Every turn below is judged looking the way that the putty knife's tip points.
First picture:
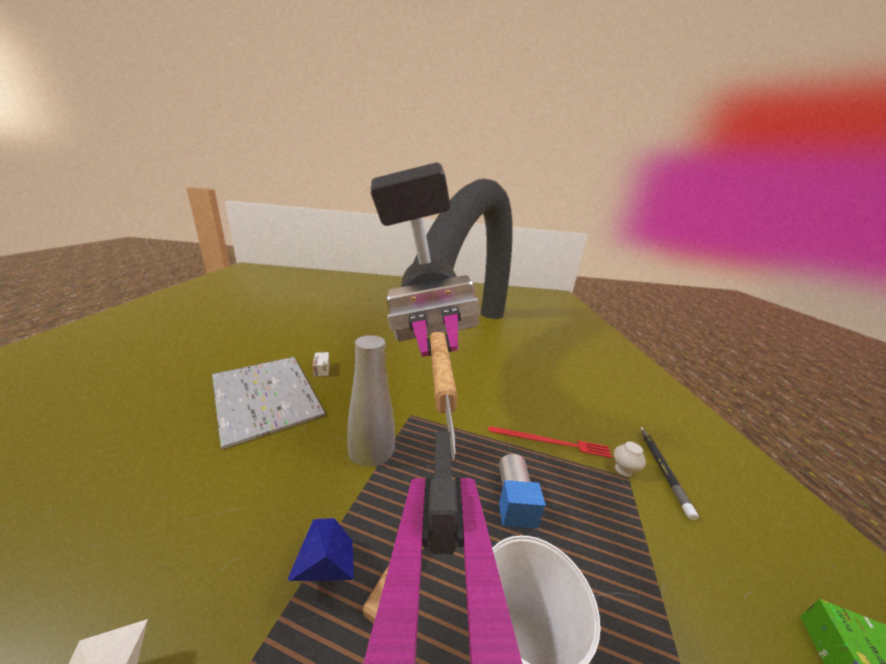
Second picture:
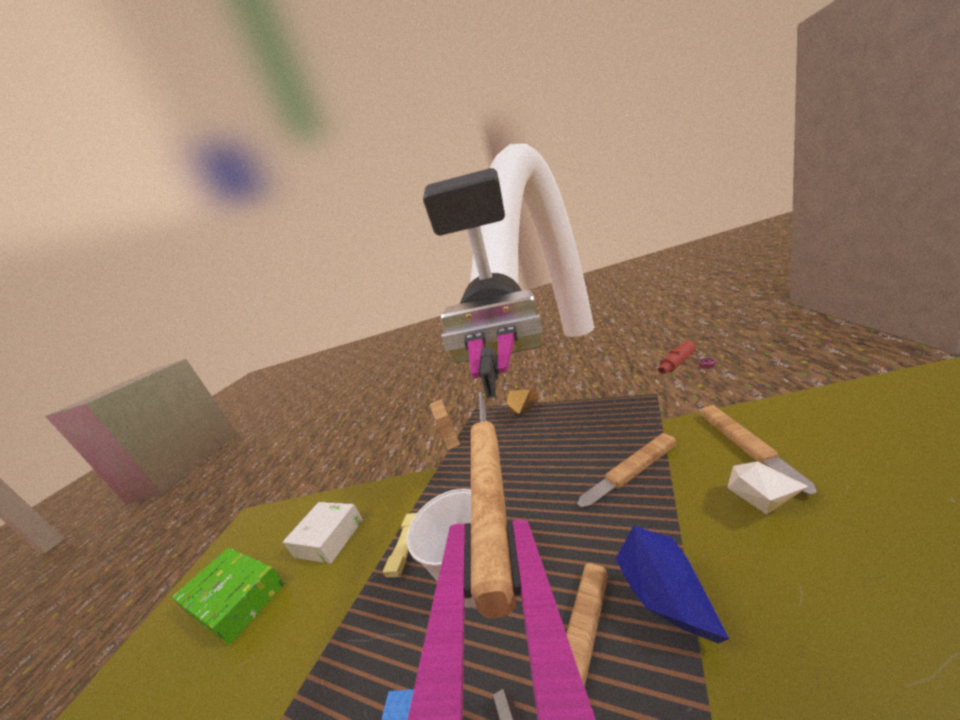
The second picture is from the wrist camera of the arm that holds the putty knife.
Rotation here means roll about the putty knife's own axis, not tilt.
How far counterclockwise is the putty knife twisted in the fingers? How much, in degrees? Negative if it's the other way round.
10
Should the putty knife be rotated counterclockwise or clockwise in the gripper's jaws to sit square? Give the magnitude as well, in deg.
clockwise, 10°
